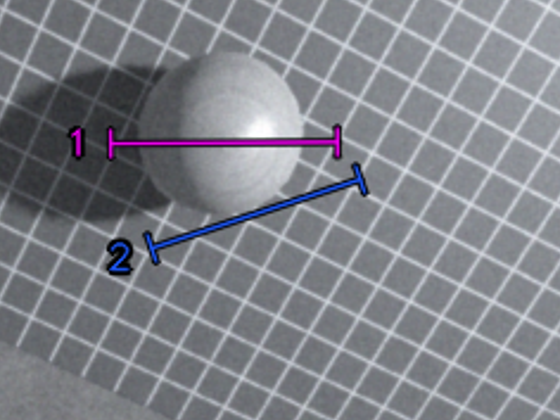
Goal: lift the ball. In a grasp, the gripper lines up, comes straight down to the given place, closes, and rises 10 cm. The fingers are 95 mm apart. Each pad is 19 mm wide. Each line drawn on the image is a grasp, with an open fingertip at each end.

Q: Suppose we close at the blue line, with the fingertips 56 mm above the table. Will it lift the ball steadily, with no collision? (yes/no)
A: no
